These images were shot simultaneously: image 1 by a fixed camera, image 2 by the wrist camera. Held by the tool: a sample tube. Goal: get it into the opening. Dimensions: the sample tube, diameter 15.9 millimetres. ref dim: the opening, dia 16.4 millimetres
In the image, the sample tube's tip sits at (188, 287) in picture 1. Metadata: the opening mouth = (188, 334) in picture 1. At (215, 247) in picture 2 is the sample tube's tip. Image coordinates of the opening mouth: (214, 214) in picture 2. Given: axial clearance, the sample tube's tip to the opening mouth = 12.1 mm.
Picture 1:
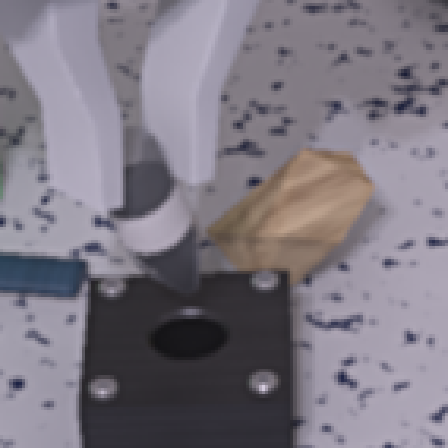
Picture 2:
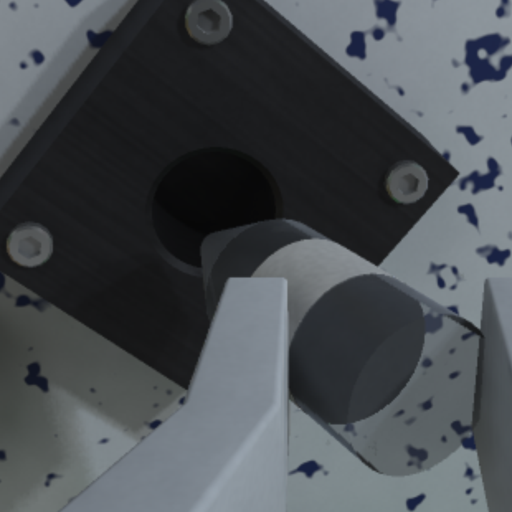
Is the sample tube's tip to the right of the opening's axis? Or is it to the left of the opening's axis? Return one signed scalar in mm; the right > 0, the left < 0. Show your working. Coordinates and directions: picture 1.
Tip at (188, 287), opening at (188, 334)
Gap along the axis ≈ 12.1 mm
Pushed straight in, it lands at (192, 332)
Its miss has a component of 4.3 px to the right
Scale that way ≈ 4.62 px/mm
Offset = 4.3 / 4.62 = 0.9 mm
Final answer: 0.9
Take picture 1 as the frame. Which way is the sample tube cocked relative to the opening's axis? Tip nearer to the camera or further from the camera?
further
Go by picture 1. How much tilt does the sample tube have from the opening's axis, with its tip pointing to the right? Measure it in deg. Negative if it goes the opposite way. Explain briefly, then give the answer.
Tip at (188, 287)
30 mm back along its center line: (142, 197)
If it were straight, that would be at (179, 170)
The difference has a component of 38.8 px to the left
At about 4.84 px/mm, that's 38.8 / 4.84 = 8.0 mm
Its back end leans asin(8.0 / 30) = 15° that way, so its tip points to the right
Final answer: 15
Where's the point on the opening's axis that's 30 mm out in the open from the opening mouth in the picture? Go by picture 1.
(178, 220)
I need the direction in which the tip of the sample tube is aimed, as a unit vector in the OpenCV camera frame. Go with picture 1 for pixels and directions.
[0.30, 0.58, 0.75]
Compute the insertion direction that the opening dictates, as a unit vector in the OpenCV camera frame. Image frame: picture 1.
[0.05, 0.79, 0.62]
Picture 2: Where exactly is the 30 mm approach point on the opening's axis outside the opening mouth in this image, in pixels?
(241, 309)
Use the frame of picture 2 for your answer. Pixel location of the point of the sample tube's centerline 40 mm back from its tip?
(403, 382)
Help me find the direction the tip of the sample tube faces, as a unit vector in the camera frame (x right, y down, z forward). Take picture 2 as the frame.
[-0.51, -0.33, 0.79]
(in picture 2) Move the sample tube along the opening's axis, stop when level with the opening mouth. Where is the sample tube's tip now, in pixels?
(206, 214)
